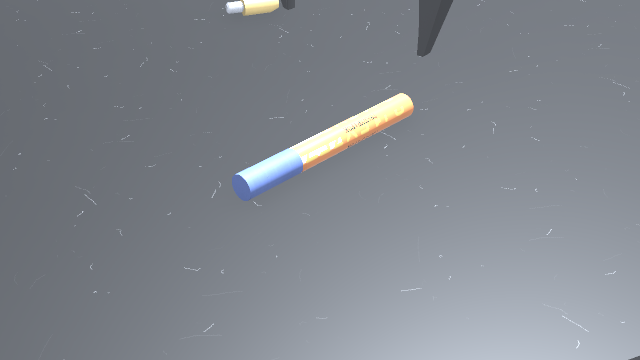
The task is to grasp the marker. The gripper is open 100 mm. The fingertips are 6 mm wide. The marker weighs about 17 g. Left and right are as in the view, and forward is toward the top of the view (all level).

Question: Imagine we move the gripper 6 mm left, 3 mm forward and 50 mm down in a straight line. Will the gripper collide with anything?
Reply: No
